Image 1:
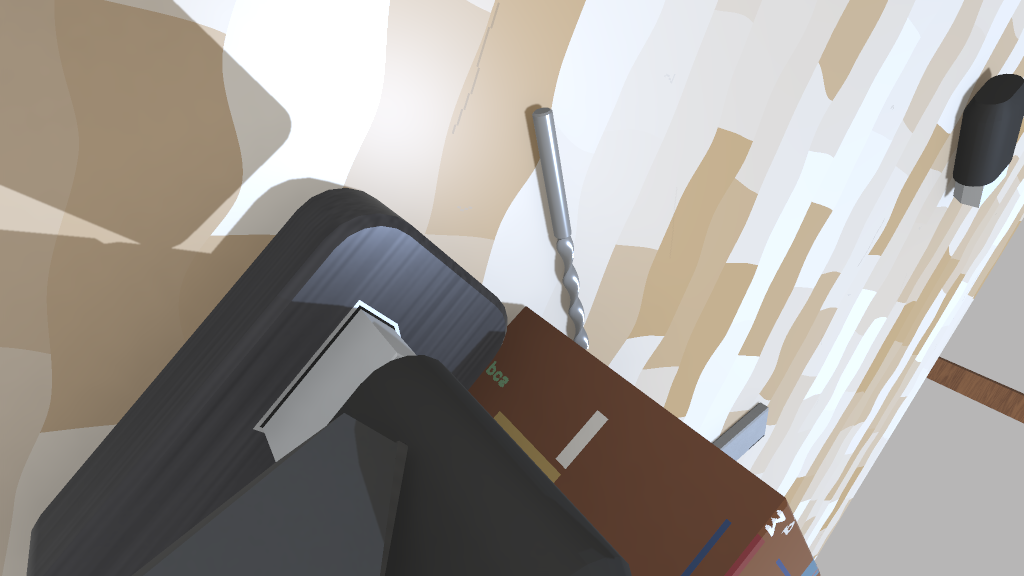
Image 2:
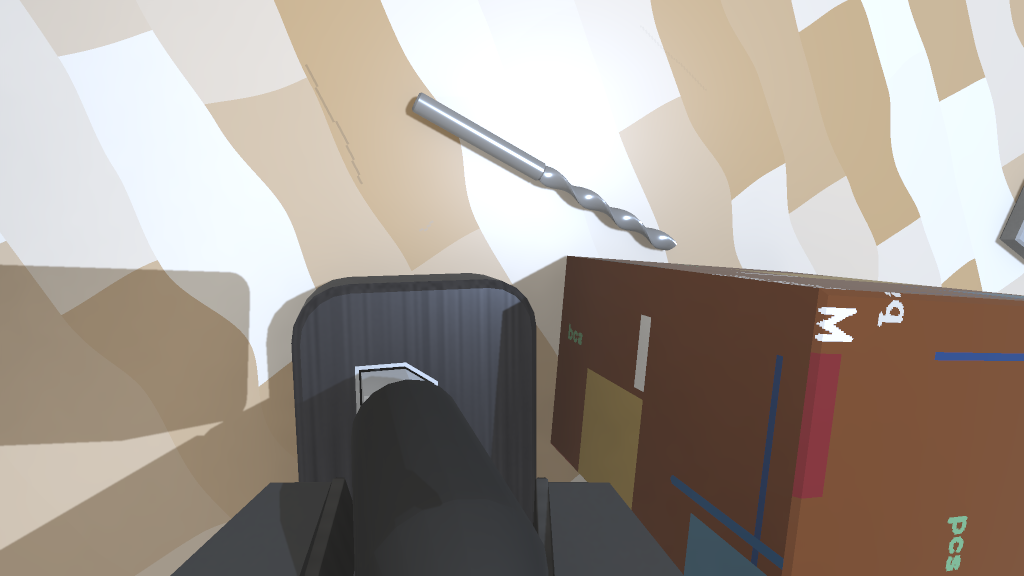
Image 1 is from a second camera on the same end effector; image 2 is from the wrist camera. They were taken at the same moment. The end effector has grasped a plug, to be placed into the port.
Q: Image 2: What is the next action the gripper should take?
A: It's lined up and straight, so guide it straight in.
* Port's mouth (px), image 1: (341, 380)
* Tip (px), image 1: (342, 381)
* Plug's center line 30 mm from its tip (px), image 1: (430, 521)
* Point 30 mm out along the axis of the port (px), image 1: (429, 519)
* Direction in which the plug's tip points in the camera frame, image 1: [-0.57, -0.41, 0.72]
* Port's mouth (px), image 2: (399, 432)
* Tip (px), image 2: (399, 433)
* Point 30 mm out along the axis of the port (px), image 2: (423, 526)
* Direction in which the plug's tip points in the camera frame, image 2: [-0.30, -0.11, 0.95]
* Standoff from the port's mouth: 0.2 mm
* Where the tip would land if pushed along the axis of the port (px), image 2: (399, 432)
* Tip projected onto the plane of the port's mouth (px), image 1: (341, 381)
